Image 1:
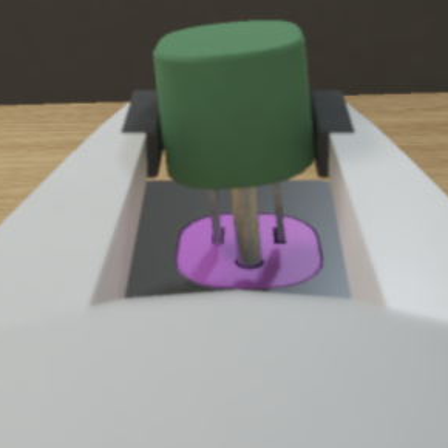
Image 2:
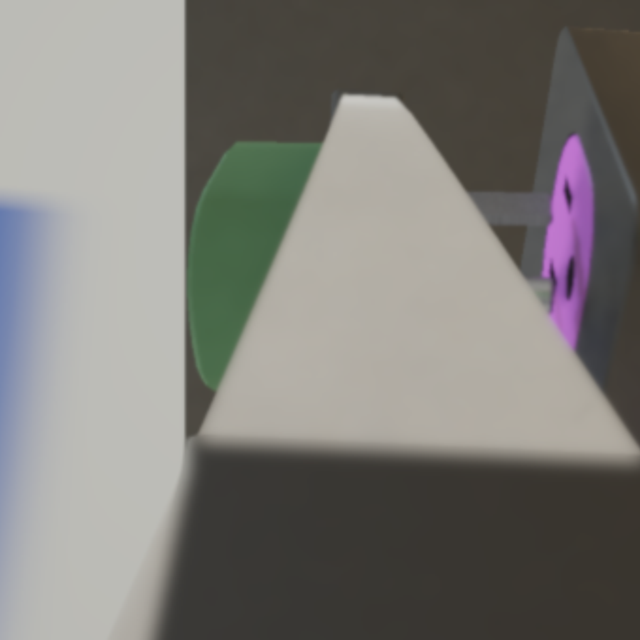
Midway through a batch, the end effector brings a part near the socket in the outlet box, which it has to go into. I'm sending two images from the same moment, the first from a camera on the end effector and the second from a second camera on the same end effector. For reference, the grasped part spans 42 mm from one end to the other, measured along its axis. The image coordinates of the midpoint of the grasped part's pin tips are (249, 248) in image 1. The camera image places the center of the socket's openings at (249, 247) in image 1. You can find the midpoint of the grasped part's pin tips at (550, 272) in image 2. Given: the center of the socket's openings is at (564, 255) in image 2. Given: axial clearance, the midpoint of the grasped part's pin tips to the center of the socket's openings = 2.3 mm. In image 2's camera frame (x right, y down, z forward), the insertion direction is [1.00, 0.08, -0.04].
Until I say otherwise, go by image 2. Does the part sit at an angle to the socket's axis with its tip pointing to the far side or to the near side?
near side
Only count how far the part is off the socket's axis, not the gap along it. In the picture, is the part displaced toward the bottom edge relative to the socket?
Yes
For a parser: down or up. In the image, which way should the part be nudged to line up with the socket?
up
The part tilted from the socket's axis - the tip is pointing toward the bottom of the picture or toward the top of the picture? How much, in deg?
up, 3 degrees
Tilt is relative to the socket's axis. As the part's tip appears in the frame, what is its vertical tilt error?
Tip tilted up
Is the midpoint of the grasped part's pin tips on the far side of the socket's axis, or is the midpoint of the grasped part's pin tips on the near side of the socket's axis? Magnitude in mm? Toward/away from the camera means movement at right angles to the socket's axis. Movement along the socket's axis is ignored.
near side, 4 mm
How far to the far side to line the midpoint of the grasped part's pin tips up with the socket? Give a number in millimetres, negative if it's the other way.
4
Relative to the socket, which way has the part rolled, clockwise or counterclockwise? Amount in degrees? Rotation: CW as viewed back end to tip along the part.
0 degrees
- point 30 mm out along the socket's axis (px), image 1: (249, 105)
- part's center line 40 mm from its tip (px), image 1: (229, 48)
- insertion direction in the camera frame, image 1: [0.00, 0.98, 0.21]
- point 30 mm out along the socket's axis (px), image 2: (335, 236)
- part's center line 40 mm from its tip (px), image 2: (241, 262)
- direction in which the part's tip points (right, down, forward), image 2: [0.99, 0.03, -0.13]
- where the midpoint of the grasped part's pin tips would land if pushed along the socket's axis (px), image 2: (569, 274)
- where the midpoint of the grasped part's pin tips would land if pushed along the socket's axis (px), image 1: (249, 259)
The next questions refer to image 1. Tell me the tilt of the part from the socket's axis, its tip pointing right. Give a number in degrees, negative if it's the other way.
6
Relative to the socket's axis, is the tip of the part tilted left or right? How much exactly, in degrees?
right, 6 degrees
